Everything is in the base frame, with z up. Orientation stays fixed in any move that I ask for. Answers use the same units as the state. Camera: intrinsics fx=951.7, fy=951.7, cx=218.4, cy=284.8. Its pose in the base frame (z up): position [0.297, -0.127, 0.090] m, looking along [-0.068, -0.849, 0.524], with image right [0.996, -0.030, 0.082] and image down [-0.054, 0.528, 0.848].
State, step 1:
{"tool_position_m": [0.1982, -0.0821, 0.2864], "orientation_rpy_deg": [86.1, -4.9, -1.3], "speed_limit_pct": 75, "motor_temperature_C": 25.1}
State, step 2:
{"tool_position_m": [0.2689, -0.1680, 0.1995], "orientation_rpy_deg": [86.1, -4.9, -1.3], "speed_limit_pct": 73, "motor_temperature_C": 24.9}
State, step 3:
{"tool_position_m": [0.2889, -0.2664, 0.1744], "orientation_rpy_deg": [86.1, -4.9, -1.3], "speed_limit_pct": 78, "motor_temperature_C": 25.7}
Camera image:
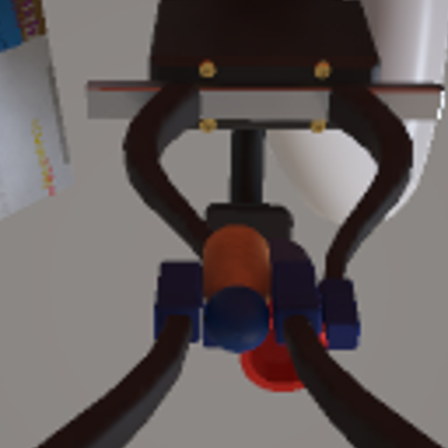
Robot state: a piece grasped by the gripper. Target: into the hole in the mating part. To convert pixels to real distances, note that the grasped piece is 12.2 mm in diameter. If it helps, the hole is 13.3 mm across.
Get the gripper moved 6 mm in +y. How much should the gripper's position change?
[0.0000, 0.0060, 0.0000]
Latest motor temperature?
25.7 C
